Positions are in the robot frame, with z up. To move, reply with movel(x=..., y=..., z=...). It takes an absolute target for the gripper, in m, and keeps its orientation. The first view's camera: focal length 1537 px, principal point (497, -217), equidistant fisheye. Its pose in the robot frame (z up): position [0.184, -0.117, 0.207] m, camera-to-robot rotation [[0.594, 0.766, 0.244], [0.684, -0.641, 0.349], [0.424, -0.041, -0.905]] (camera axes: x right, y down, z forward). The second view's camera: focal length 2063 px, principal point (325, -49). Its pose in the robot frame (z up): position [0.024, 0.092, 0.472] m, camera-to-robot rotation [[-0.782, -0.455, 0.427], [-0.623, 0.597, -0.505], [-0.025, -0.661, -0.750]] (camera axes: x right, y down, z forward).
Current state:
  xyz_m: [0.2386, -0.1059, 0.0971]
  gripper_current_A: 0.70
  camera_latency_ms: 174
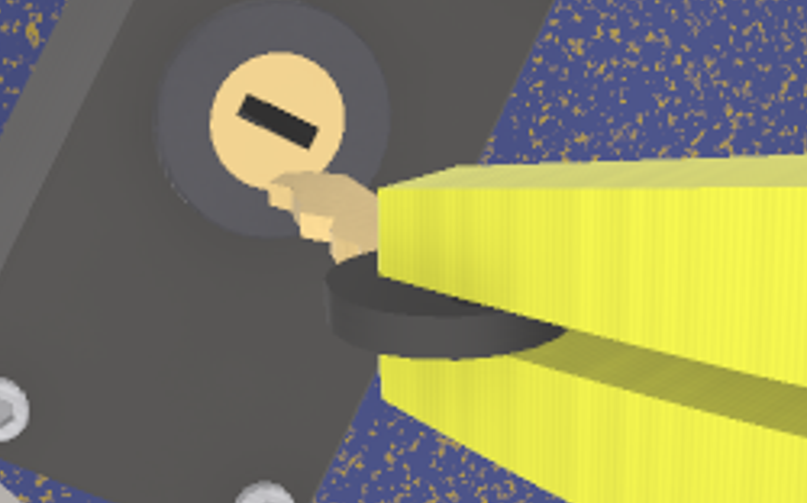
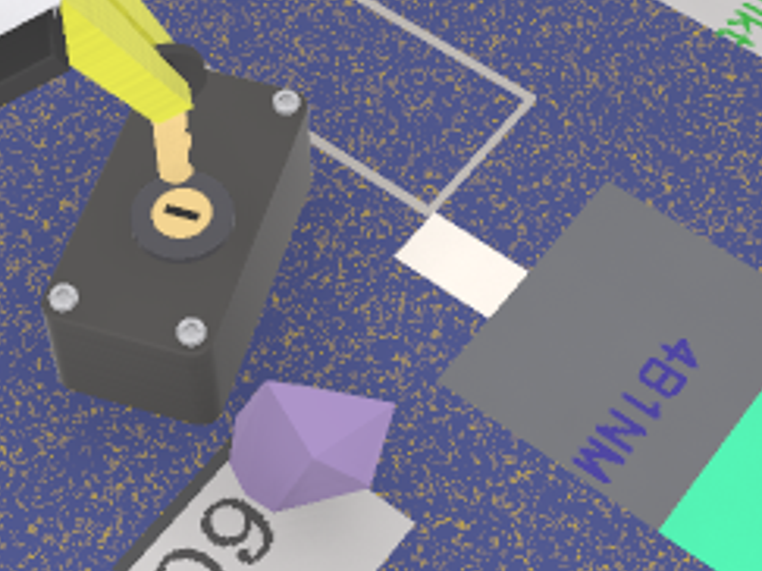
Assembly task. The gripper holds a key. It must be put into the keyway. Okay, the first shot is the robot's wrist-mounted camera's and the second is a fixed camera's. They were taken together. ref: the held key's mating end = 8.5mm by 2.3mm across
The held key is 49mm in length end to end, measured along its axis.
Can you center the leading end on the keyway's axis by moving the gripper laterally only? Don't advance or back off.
movel(x=0.2349, y=-0.1023, z=0.0971)
